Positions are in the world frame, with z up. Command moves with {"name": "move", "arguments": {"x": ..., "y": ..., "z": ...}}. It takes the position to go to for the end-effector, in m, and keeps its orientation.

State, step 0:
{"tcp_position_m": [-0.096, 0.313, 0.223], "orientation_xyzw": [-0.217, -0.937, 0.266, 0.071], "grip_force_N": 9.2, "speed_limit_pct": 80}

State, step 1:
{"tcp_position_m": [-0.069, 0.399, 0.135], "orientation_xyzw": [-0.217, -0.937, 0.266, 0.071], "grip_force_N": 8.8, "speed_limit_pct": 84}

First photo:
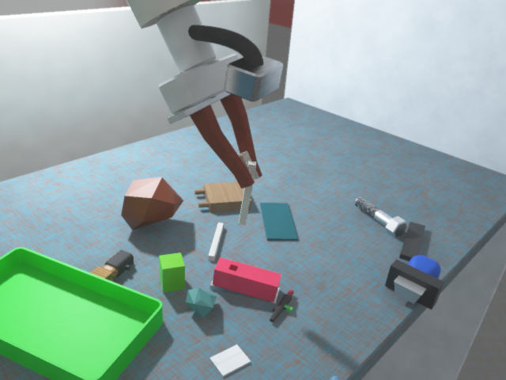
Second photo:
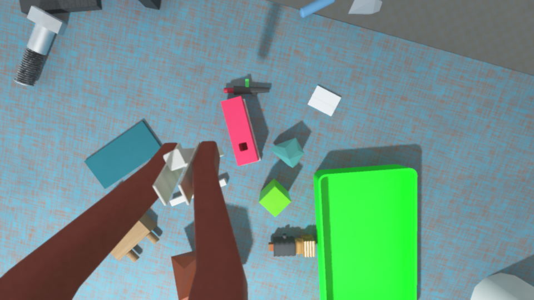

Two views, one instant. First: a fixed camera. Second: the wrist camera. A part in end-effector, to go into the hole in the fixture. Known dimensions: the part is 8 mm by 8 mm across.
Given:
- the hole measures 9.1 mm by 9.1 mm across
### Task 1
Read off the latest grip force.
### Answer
8.8 N
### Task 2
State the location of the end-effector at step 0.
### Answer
[-0.096, 0.313, 0.223]
